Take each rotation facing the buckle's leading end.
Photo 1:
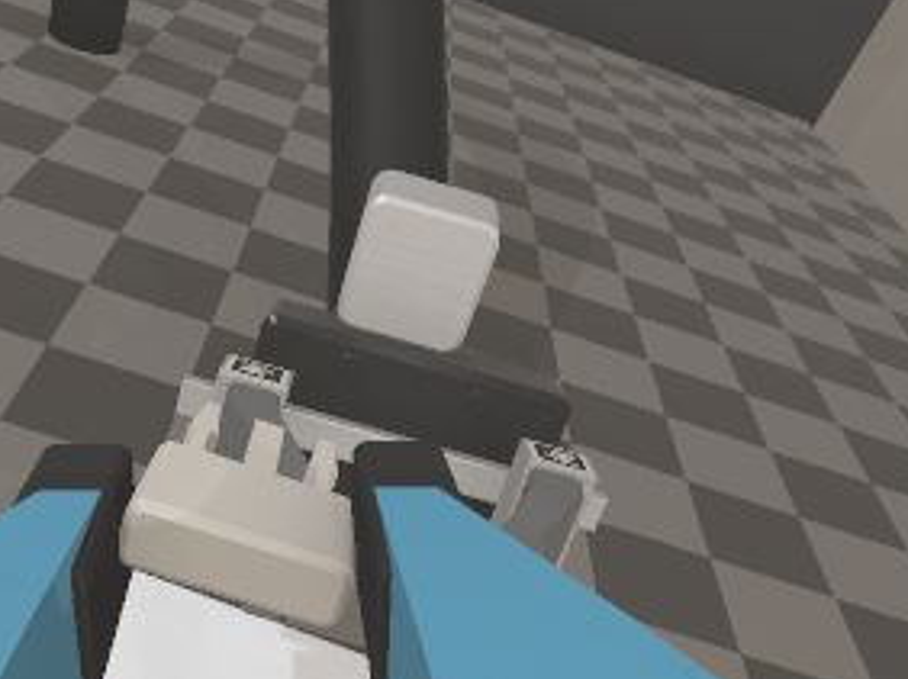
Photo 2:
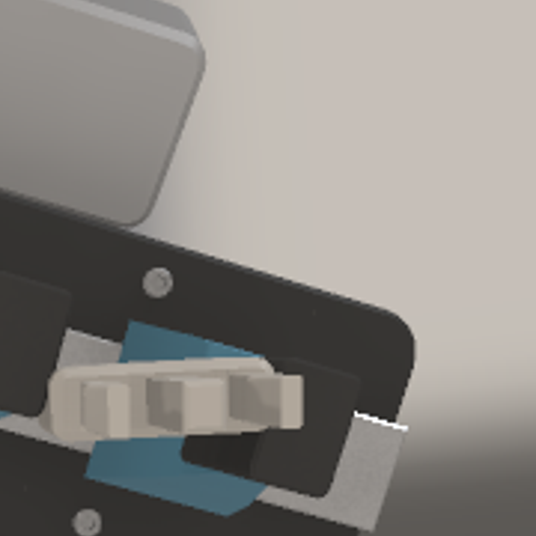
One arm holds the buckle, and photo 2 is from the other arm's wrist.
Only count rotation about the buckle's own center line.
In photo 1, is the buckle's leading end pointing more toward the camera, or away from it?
Away
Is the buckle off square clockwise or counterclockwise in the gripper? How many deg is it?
18° counterclockwise
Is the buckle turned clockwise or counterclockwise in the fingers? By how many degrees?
18° counterclockwise
